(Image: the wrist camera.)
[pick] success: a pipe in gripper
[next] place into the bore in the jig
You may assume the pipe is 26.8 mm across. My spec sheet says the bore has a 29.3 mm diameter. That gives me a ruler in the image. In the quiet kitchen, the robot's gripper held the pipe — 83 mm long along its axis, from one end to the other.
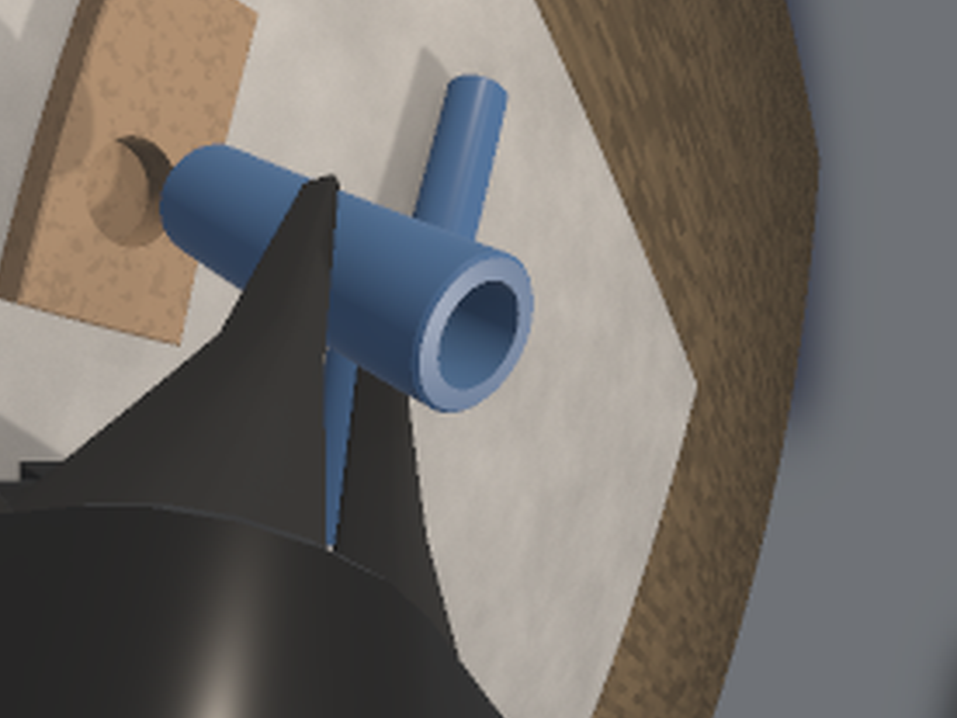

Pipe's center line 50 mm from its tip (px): (345, 271)
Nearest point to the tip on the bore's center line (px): (214, 192)
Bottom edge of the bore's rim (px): (133, 247)

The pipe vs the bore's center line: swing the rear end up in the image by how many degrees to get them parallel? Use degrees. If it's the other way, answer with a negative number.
14

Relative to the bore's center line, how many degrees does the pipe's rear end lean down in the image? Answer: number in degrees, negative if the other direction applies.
14
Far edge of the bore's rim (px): (177, 192)

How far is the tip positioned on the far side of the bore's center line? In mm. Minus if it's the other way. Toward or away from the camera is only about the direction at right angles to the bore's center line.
-0.4
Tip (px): (212, 201)
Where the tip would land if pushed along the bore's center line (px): (132, 199)
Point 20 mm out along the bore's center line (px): (178, 192)

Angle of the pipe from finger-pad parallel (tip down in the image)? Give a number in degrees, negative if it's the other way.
-7
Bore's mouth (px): (133, 191)

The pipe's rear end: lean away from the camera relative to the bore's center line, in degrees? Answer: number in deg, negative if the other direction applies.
-10

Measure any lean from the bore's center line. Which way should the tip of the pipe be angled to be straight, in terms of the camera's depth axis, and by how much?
Toward the camera, 10°
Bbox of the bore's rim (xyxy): [85, 135, 177, 247]

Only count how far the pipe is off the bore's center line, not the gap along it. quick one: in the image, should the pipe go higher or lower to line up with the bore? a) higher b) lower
a

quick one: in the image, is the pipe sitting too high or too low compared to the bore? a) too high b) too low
b
